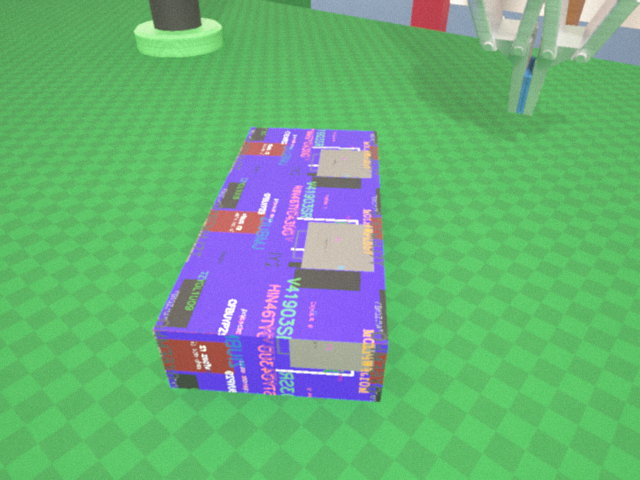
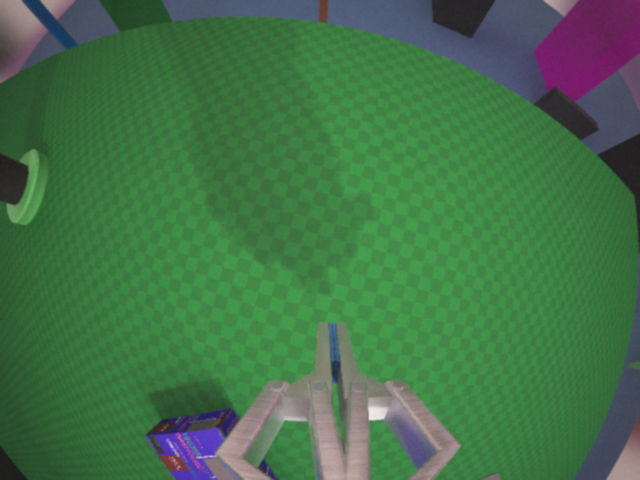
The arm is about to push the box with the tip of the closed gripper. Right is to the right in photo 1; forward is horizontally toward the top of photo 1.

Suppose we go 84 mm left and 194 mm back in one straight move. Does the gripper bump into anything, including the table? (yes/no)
no
